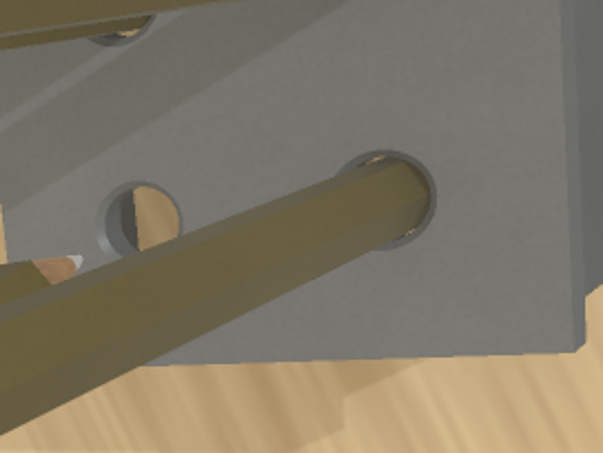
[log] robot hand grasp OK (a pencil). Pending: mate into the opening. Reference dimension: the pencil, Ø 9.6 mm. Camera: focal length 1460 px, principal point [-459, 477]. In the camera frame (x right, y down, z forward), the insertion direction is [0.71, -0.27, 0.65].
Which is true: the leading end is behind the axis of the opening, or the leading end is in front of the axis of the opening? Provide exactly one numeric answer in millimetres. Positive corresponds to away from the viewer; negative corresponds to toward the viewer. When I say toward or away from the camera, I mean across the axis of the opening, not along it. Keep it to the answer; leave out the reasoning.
-5.4
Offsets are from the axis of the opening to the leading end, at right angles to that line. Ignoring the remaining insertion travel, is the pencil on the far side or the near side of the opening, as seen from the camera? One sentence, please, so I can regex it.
It is on the near side.
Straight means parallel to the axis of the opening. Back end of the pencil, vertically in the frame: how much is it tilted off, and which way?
8°, down
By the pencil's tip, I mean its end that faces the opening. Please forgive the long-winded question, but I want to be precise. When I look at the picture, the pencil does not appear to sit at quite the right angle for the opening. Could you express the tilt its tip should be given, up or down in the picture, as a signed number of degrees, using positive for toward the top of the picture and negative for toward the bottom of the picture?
-8°
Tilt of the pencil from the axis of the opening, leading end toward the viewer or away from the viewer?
Toward
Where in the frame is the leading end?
[79, 258]
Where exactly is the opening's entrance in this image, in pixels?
[138, 225]
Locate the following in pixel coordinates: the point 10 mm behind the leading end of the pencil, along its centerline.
[36, 286]
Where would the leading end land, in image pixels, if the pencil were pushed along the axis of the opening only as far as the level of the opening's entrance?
[179, 221]
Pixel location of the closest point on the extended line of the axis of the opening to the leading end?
[35, 262]
